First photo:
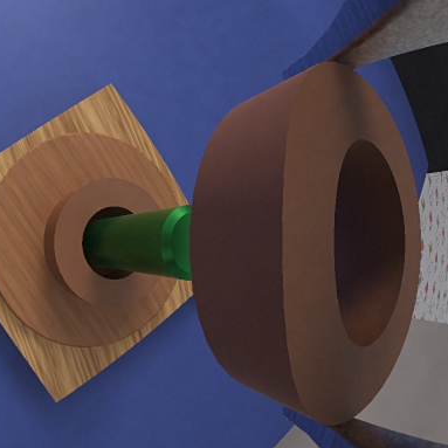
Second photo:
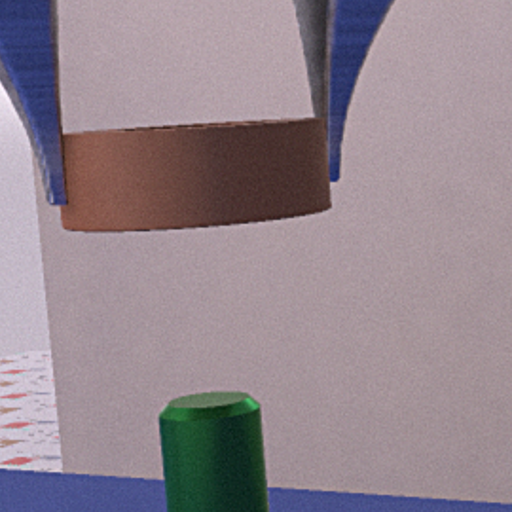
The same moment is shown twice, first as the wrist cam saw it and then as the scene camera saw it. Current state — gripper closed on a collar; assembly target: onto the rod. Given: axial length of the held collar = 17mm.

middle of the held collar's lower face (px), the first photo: (294, 243)
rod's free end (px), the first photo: (194, 242)
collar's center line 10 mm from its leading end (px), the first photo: (339, 243)
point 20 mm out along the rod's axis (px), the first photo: (248, 242)
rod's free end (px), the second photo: (208, 399)
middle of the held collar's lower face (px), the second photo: (199, 217)
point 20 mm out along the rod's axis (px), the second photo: (200, 297)
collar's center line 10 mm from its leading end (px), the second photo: (195, 164)
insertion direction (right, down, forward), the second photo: [0.06, 0.99, 0.12]
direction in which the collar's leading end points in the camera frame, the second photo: [0.06, 0.99, 0.12]
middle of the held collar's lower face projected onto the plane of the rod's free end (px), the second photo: (215, 401)
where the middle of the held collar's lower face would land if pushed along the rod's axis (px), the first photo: (184, 243)
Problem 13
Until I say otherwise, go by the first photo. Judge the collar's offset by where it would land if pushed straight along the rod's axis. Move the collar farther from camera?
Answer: Yes
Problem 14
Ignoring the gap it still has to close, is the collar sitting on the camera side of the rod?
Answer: Yes
